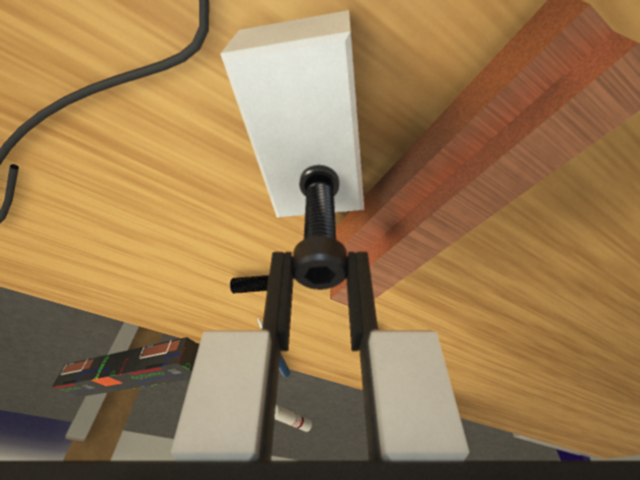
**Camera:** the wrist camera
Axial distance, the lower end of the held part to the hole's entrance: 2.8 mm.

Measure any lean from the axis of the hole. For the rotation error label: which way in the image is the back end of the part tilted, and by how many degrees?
Right, 3°
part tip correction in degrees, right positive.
3
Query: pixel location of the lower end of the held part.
(320, 193)
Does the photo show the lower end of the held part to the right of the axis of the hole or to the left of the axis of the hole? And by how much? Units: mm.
0.5 mm right
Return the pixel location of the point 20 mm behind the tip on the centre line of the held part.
(320, 234)
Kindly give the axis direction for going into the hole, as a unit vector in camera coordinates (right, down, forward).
[0.05, -0.73, 0.69]
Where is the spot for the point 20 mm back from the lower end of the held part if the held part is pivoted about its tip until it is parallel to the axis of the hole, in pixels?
(316, 234)
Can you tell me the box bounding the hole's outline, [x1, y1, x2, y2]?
[304, 174, 334, 198]
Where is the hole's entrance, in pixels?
(319, 186)
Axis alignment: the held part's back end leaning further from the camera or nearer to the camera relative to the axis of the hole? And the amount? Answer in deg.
0 deg
